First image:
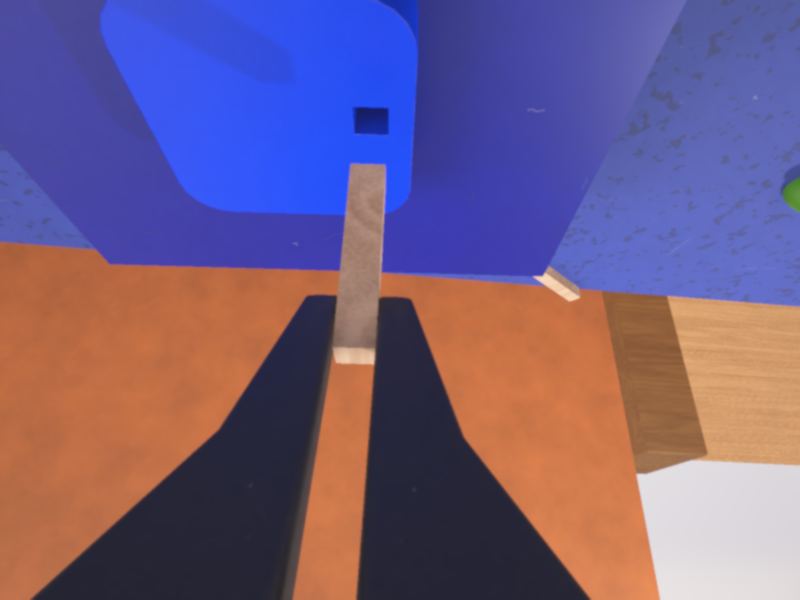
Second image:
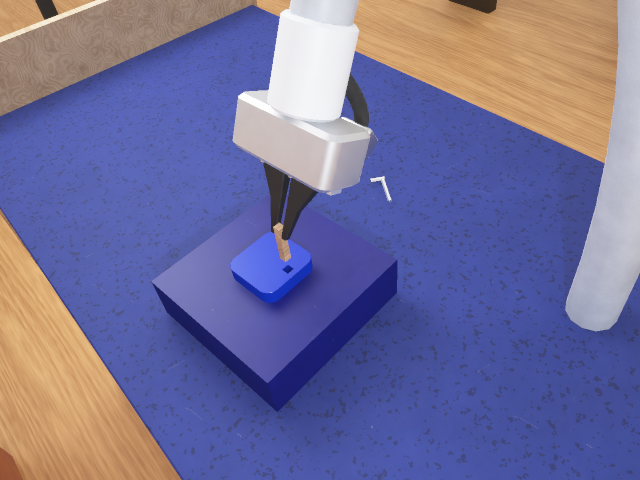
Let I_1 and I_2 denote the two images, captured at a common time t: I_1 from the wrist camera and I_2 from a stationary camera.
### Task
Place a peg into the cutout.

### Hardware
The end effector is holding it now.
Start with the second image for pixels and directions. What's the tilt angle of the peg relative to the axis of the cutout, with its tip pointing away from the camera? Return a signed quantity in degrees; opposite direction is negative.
-0.4

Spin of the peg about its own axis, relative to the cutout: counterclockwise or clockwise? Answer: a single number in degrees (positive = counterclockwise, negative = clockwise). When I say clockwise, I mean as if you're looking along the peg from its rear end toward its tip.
0.0

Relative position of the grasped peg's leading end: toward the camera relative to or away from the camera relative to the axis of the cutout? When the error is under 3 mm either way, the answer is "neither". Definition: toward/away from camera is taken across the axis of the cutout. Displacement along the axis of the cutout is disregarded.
neither

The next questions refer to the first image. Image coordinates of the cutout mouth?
(370, 121)

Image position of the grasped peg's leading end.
(368, 176)

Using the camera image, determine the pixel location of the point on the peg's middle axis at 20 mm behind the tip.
(363, 250)

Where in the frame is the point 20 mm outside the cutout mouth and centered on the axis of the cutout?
(366, 186)

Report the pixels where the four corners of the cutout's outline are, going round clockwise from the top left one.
(352, 107), (388, 108), (388, 135), (354, 134)

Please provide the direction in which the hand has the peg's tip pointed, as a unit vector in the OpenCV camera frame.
[0.03, -0.88, 0.48]

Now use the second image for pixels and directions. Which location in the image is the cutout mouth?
(287, 269)

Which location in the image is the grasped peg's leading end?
(285, 258)

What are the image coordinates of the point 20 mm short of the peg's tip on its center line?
(282, 244)

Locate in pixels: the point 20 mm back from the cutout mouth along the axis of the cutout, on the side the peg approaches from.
(285, 255)

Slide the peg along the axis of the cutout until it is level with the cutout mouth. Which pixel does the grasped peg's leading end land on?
(288, 269)

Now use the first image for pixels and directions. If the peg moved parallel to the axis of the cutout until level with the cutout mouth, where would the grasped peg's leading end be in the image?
(372, 121)

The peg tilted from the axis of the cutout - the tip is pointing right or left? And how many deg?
0.3° right

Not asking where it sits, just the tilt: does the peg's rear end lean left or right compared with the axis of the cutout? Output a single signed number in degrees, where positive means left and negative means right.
0.3
